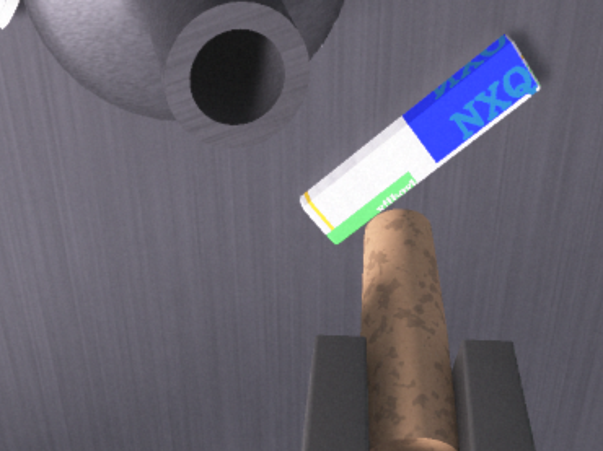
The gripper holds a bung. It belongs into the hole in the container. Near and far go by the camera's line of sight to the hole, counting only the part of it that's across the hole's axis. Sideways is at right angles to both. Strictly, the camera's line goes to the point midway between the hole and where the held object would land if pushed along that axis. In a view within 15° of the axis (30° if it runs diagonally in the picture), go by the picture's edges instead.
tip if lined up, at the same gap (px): [239, 84]
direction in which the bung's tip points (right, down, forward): [0.04, -0.88, 0.48]
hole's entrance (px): [237, 78]
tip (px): [398, 232]

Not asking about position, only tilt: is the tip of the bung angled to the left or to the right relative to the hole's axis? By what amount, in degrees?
right, 17 deg
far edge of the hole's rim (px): [257, 118]
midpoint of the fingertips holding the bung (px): [403, 377]
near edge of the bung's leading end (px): [386, 211]
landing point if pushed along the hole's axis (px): [394, 225]

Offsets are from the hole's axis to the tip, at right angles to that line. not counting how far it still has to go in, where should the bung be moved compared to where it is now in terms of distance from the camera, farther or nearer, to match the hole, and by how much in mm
nearer, 32.0 mm

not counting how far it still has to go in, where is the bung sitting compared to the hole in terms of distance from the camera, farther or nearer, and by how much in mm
farther, 32.0 mm

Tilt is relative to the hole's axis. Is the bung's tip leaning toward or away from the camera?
It's leaning toward the camera.

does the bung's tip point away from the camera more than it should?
no
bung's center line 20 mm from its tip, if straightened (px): [437, 306]
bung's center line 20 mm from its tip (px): [403, 341]
